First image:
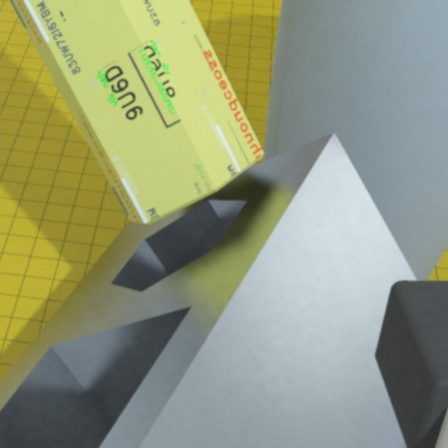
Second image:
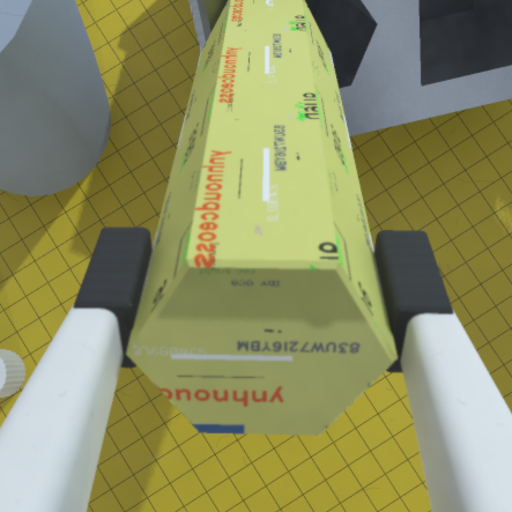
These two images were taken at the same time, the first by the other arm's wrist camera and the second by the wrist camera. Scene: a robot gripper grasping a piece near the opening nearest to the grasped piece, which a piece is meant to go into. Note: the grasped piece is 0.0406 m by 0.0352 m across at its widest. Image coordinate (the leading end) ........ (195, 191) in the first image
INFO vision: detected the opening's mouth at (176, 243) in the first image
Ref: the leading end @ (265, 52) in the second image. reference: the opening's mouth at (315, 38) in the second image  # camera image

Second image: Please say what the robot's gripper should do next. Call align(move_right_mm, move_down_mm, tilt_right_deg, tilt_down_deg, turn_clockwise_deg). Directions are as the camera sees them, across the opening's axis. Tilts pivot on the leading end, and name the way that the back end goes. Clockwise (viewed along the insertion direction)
align(16.8, -2.2, 10, -3, -10)
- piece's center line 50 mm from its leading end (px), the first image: (103, 13)
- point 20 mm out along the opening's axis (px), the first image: (133, 179)
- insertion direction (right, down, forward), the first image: [0.57, 0.74, 0.37]
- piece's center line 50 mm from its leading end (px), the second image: (264, 117)
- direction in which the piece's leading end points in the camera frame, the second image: [0.03, -0.62, 0.78]
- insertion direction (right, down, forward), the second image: [-0.13, -0.58, 0.81]
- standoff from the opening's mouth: 0.0050 m
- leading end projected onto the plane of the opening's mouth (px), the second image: (263, 47)
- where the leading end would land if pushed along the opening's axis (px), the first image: (205, 206)
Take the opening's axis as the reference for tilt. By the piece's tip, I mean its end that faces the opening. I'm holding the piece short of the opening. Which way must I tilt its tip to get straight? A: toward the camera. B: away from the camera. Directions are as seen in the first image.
B
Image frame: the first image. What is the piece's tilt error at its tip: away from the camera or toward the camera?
The tip is off by 8° toward the camera.
